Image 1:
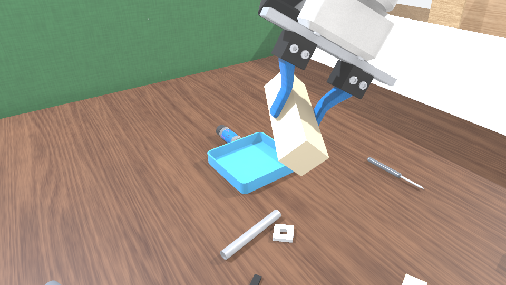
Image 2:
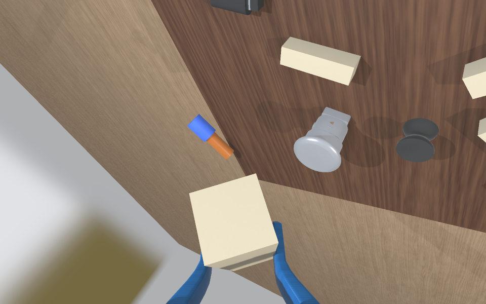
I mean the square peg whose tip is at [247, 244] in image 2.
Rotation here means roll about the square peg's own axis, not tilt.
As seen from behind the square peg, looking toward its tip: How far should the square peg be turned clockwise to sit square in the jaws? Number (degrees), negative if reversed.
+16.0
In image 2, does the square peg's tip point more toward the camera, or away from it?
away
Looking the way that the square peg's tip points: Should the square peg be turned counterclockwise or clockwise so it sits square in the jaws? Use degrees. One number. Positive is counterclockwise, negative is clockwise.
-16.0
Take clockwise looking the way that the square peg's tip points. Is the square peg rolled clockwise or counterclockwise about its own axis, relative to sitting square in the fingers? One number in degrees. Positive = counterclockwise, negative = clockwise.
+16.0
